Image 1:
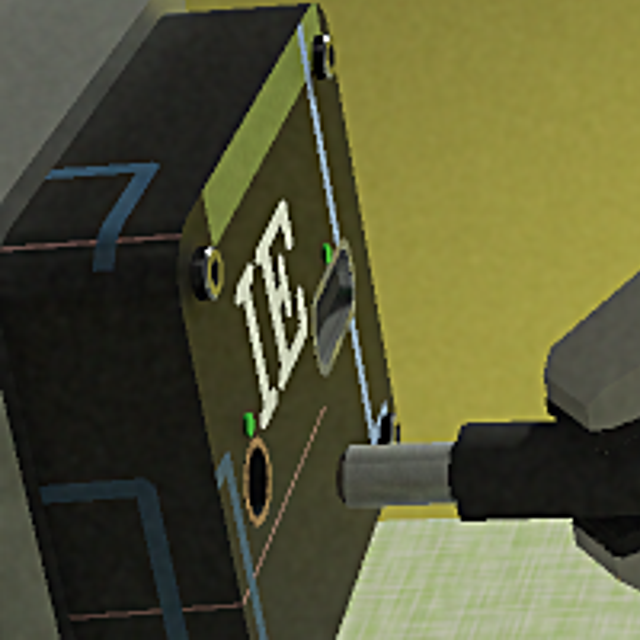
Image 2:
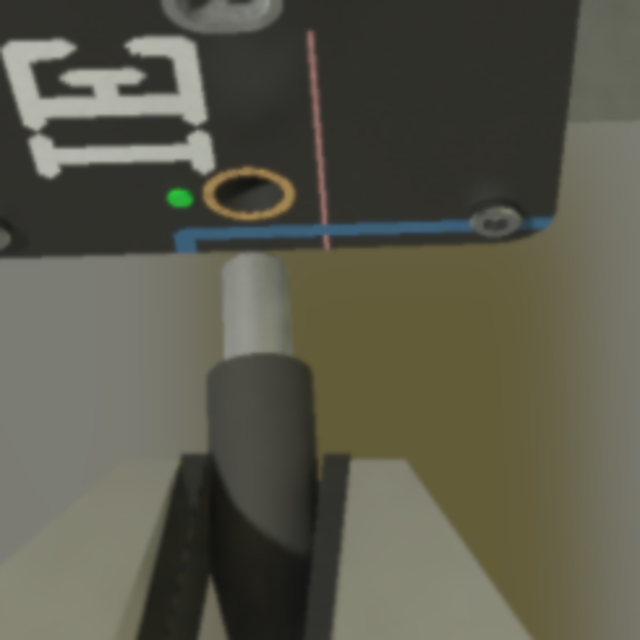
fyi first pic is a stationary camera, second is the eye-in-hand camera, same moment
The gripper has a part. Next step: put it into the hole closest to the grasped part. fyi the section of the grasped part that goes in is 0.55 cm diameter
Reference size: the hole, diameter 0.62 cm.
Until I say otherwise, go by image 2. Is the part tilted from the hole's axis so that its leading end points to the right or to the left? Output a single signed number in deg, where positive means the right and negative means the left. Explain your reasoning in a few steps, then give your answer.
Leading end at (254, 262)
30 mm back along its center line: (268, 599)
If it were straight, that would be at (251, 600)
The difference has a component of 16.9 px to the right
At about 13.21 px/mm, that's 16.9 / 13.21 = 1.3 mm
Its rear end leans asin(1.3 / 30) = 2° that way, so its leading end points to the left
Answer: -2
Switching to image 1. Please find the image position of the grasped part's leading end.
(341, 476)
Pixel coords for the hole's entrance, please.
(257, 481)
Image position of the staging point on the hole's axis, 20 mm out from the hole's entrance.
(479, 464)
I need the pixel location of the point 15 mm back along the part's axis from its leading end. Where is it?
(508, 470)
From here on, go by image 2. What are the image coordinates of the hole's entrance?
(249, 194)
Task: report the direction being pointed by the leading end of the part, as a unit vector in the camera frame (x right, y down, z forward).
[-0.08, -0.86, 0.51]
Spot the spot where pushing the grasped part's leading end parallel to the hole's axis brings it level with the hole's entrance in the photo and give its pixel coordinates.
(255, 189)
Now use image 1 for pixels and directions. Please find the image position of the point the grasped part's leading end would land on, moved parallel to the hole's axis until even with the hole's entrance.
(260, 482)
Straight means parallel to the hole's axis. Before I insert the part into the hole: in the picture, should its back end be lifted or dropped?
Lifted
